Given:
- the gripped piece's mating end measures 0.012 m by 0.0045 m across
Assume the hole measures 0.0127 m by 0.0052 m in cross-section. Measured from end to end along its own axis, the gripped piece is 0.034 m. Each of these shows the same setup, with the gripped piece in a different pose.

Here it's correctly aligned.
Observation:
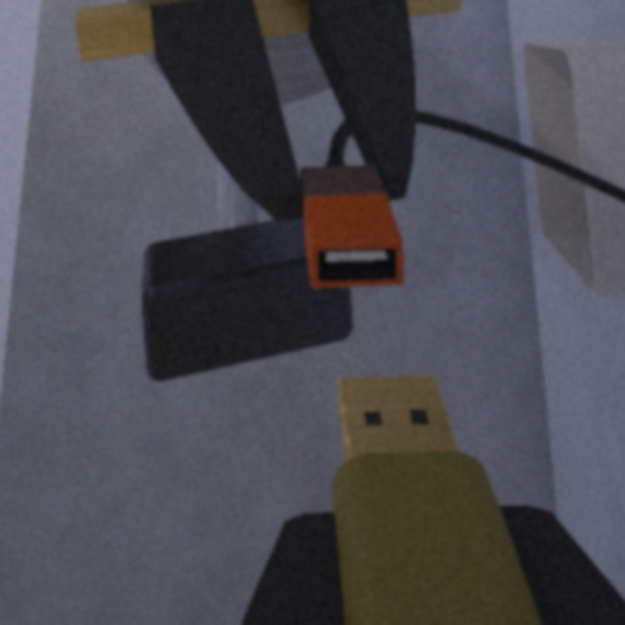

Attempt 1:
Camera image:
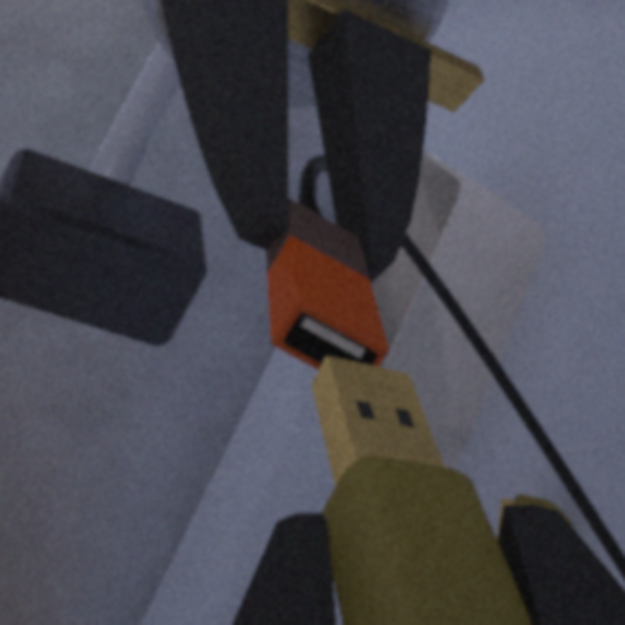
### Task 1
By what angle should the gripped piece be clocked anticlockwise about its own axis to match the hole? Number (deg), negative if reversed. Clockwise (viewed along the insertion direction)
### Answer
-7
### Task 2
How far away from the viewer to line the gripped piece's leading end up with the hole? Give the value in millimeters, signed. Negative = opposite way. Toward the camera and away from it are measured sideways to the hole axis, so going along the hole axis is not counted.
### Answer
+4.0
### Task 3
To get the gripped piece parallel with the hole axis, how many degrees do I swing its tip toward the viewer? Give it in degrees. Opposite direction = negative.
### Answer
-11
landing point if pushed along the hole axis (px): [347, 316]

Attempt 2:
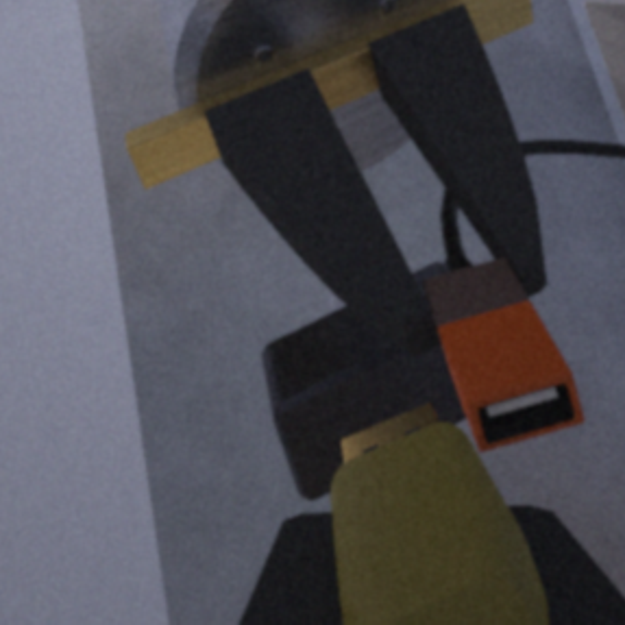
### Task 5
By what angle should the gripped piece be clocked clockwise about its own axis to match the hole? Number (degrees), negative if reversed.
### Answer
+3
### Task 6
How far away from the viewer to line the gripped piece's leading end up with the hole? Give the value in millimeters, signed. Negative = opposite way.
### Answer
+9.5
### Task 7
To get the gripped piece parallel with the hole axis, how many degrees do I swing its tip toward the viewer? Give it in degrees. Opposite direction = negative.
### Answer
+24
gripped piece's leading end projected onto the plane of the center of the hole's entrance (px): [381, 390]

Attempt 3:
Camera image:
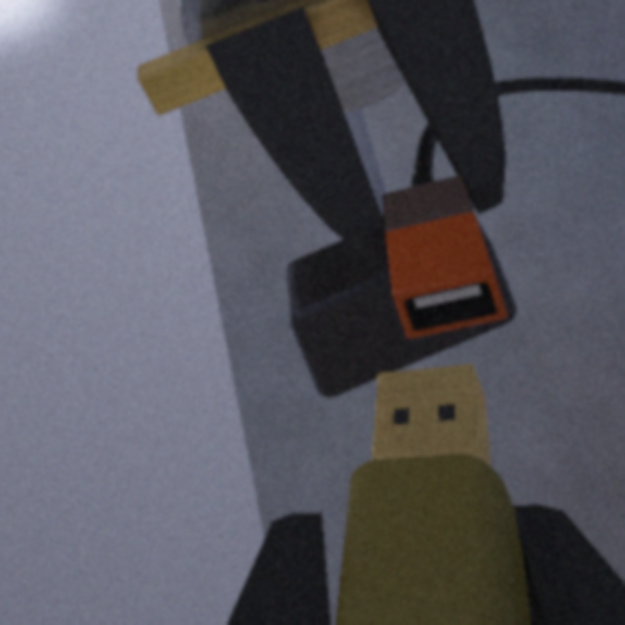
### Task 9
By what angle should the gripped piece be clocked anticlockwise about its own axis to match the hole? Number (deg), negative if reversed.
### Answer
-3
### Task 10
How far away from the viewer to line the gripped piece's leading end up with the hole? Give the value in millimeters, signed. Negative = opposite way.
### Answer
+3.1
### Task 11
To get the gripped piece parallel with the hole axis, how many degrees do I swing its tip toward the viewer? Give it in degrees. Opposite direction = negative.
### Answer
-3
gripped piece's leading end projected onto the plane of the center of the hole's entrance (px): [415, 289]

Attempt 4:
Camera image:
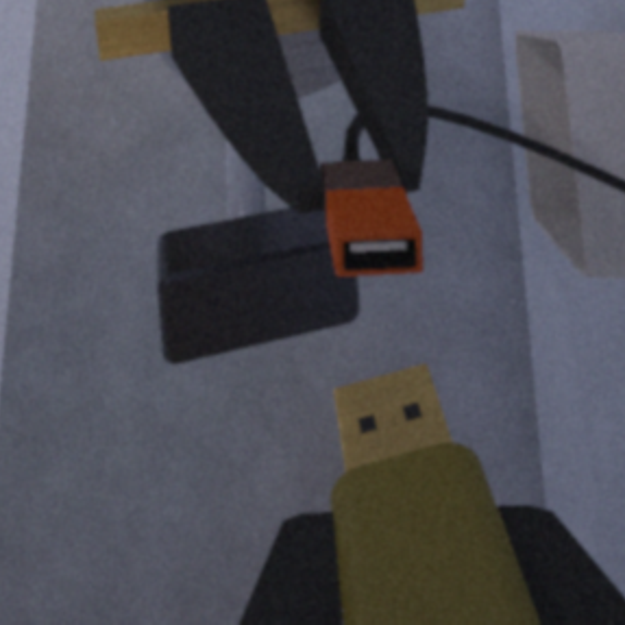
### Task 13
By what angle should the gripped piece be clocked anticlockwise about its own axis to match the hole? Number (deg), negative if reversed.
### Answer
-13
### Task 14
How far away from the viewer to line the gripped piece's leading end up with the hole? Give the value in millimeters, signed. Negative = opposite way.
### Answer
+5.0
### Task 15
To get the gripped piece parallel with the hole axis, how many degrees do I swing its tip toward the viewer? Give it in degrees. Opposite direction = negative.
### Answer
0
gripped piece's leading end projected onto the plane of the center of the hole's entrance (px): [346, 234]

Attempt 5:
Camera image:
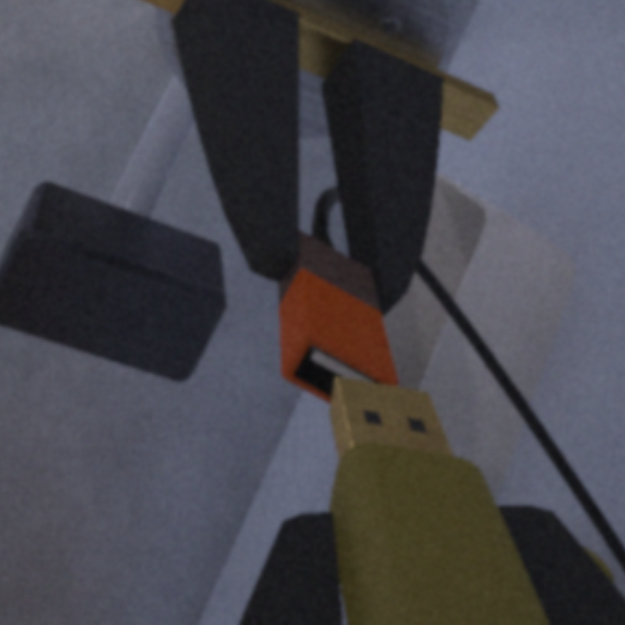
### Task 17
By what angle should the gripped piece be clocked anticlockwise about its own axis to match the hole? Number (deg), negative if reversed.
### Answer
-17
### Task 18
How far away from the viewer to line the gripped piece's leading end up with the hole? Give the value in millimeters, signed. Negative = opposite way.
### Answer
+5.4
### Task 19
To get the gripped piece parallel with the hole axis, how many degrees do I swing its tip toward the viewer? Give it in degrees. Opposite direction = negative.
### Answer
+4
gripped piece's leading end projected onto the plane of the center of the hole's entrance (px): [365, 337]
